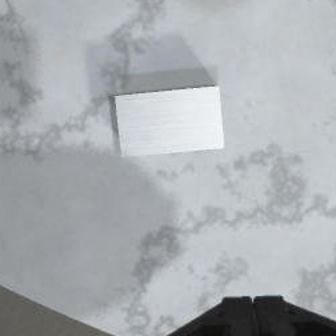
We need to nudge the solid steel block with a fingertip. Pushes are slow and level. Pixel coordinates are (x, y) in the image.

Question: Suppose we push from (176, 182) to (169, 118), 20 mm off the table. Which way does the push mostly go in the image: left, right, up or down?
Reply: up

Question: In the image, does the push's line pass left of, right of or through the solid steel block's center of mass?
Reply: Through it

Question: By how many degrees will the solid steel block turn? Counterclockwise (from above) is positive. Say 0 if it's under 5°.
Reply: 0
